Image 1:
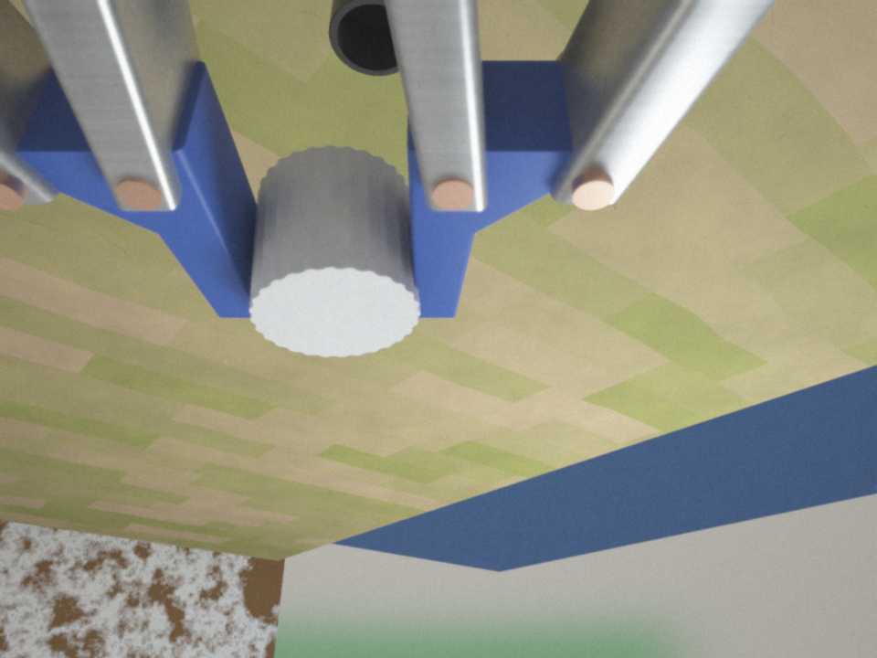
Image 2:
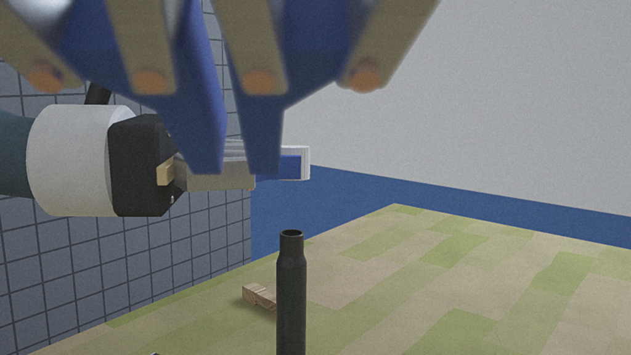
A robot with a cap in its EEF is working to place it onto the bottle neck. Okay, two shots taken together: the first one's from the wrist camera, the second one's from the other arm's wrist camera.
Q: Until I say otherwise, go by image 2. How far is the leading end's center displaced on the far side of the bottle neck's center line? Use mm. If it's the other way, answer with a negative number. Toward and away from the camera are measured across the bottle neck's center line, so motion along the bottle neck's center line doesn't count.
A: -4
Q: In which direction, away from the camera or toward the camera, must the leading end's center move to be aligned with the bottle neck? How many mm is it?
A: Away, 4 mm
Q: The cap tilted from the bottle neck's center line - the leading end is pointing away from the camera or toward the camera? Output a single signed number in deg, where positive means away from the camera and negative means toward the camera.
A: -5
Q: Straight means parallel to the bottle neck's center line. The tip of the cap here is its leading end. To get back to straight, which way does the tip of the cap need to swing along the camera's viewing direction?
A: Away from the camera
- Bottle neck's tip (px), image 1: (374, 39)
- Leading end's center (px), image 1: (335, 201)
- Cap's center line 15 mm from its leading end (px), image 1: (336, 280)
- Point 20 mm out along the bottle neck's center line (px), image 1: (369, 114)
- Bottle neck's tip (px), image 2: (291, 232)
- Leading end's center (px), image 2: (292, 178)
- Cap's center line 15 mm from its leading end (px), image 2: (292, 155)
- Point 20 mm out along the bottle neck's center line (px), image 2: (291, 204)
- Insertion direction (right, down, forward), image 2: [-0.01, 0.97, 0.23]
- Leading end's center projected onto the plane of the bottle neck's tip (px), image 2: (291, 234)
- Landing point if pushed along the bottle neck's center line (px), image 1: (352, 39)
